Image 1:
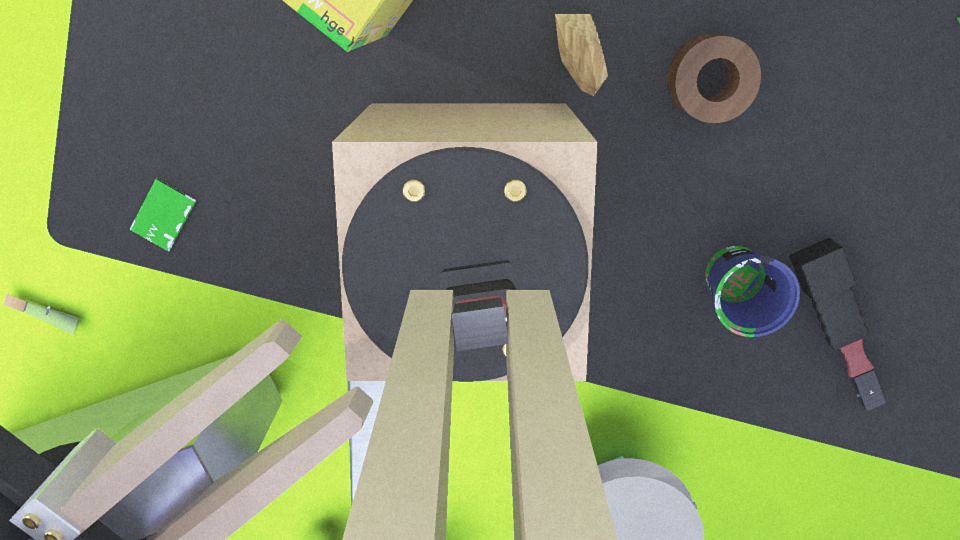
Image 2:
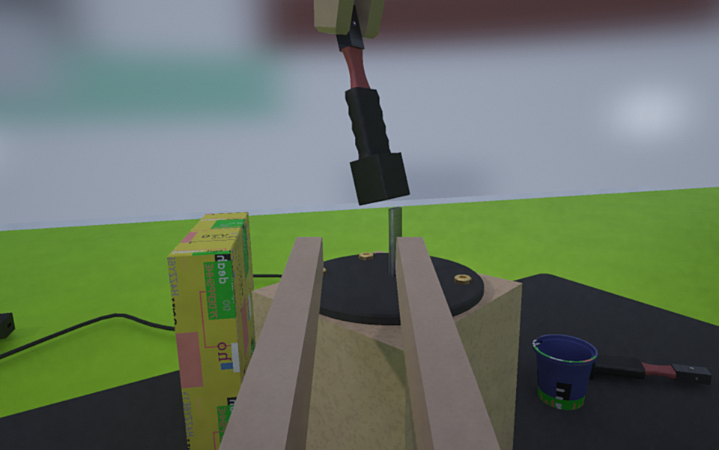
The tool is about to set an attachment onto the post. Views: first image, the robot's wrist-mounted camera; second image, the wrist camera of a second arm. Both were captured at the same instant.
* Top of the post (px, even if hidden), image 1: [480, 305]
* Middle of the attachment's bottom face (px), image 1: [479, 291]
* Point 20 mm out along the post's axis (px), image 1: [480, 337]
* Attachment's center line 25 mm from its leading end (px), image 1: [479, 300]
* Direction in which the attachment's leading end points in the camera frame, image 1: [0.00, -0.05, 1.00]
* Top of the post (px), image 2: [395, 208]
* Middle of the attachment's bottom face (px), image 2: [385, 200]
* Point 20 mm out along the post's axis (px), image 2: [395, 153]
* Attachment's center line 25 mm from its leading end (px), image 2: [370, 134]
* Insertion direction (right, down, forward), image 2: [0.02, 0.98, 0.22]
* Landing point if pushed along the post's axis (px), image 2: [385, 206]
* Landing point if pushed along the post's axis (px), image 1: [479, 287]

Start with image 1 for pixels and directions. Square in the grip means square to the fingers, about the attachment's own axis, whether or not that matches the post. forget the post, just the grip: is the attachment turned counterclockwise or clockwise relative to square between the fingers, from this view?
counterclockwise

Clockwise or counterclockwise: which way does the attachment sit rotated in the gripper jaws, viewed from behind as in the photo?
Counterclockwise

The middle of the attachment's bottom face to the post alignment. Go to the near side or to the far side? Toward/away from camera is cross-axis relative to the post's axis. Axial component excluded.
Far side

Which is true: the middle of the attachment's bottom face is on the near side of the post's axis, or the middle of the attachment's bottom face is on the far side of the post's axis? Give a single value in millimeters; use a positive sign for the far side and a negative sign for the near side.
-4.7

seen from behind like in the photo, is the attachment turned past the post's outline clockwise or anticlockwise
anticlockwise

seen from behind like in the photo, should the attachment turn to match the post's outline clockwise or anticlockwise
clockwise

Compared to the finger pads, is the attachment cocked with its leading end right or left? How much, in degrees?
0°

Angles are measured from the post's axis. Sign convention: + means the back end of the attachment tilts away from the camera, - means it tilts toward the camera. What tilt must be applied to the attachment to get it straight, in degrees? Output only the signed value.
+16

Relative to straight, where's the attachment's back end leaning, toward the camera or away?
It's leaning toward the camera.

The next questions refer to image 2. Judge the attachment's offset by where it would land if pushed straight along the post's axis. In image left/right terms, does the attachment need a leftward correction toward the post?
No

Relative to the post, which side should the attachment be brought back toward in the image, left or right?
Right
